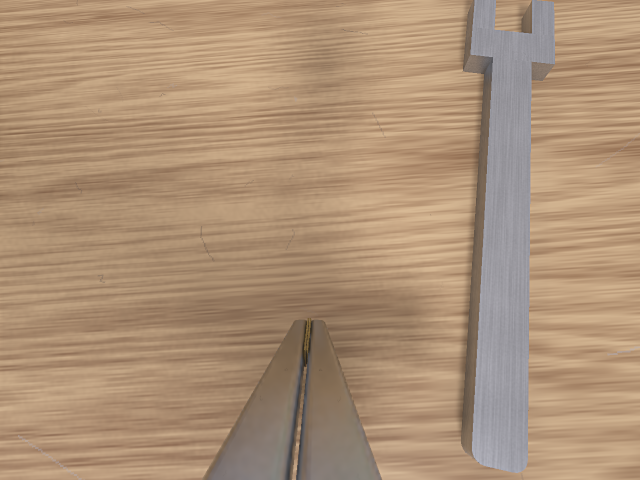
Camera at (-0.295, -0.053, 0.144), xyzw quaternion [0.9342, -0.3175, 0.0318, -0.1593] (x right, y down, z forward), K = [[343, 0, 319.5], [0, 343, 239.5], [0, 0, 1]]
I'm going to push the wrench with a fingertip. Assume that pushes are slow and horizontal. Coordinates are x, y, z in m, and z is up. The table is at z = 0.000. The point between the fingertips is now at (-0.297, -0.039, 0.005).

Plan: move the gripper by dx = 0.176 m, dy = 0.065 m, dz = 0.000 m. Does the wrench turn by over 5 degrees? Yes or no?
Yes

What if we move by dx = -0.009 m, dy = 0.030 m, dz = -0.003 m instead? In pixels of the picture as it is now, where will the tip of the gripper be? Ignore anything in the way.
(252, 282)

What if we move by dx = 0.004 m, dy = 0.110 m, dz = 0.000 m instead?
(182, 136)
